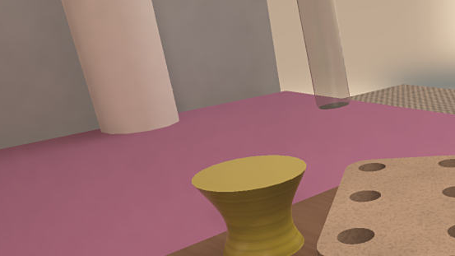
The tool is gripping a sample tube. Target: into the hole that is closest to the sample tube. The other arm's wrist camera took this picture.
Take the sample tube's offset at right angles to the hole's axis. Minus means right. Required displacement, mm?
-2.4 mm

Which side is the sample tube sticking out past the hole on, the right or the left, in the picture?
left

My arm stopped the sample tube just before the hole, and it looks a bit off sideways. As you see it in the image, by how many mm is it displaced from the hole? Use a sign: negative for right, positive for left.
+2.4 mm

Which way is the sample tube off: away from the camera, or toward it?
away

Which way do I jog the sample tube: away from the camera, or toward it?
toward

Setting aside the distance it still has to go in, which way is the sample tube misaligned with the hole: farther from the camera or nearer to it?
Farther

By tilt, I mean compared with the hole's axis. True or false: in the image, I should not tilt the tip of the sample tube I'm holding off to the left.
False
